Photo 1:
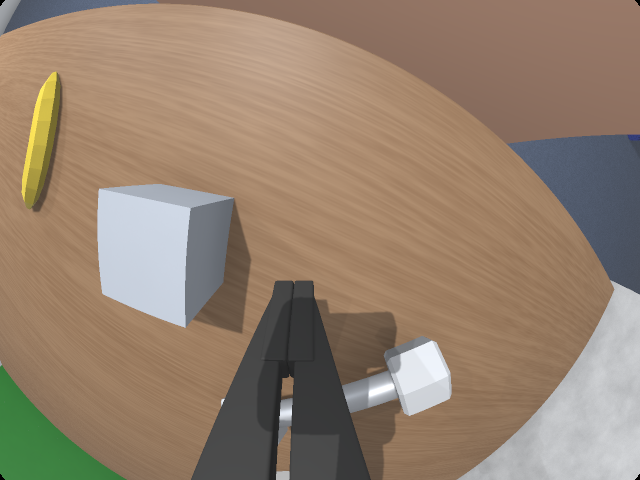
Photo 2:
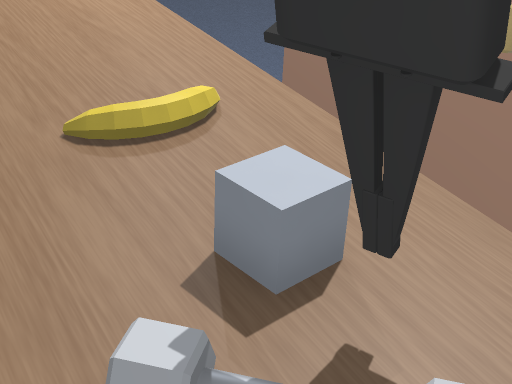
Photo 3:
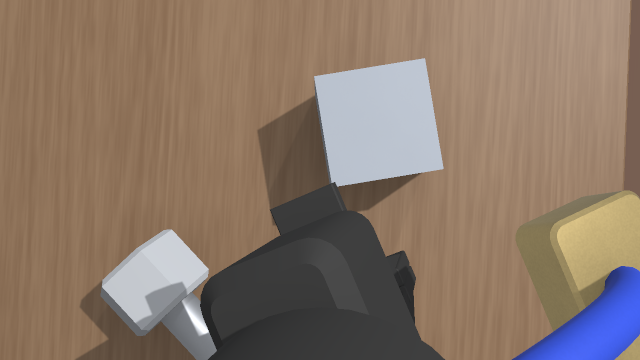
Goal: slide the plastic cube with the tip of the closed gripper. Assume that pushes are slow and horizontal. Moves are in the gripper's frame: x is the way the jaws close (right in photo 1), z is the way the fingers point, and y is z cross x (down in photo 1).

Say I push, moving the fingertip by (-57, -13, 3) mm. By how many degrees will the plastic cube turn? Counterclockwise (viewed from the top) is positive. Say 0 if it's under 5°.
0
